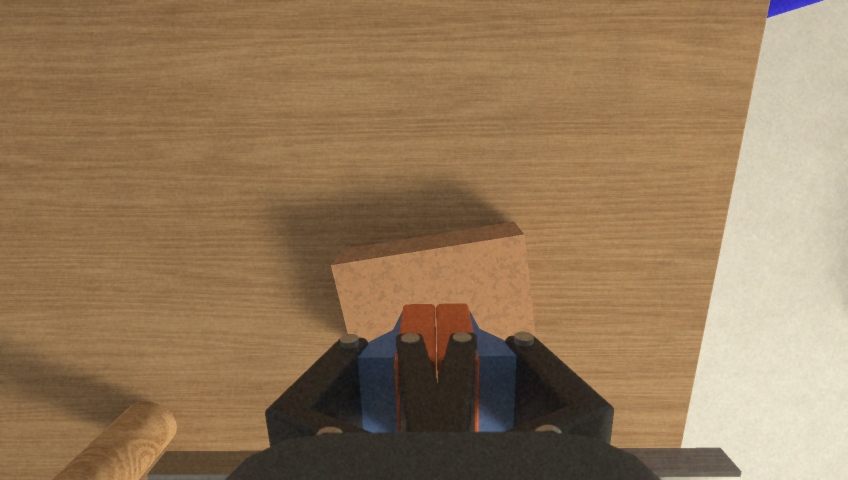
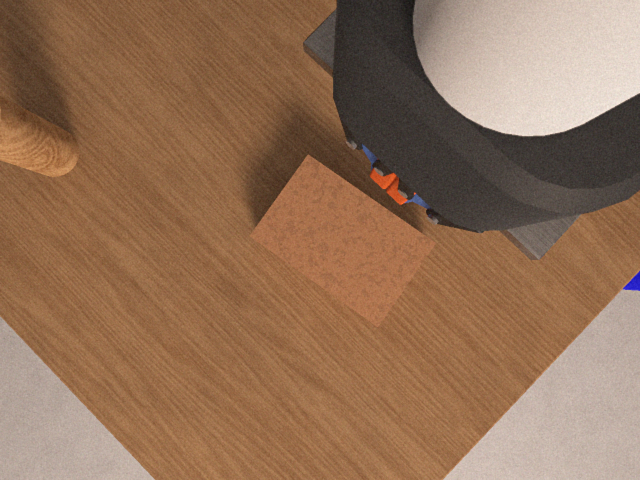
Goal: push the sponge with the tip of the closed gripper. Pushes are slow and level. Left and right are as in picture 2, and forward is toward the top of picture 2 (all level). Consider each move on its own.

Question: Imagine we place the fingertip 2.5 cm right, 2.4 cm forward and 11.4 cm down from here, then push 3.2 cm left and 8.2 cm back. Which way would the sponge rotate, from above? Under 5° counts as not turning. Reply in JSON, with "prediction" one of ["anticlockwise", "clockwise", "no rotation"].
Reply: {"prediction": "clockwise"}

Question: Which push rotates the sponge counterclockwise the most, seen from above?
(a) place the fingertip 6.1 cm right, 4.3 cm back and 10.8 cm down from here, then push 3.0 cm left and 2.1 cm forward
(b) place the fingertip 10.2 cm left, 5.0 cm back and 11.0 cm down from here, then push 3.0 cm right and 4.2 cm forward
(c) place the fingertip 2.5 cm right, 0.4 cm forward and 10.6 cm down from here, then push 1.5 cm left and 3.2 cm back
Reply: (a)

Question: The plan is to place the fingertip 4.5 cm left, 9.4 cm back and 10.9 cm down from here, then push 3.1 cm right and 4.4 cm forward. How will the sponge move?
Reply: It slides, and turns counterclockwise by about 10° (seen from above).

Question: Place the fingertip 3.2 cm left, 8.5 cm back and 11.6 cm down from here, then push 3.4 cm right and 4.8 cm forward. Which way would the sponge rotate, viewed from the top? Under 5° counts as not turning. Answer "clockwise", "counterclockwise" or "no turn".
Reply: counterclockwise

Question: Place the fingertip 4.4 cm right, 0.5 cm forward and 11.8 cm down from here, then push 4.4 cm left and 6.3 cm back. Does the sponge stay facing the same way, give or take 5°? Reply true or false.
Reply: false

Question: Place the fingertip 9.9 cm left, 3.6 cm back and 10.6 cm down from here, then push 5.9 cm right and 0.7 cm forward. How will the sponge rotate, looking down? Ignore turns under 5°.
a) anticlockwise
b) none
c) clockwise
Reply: c

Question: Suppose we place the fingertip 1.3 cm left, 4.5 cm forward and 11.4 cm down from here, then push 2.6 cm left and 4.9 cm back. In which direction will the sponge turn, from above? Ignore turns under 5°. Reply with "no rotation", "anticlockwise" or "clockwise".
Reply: anticlockwise
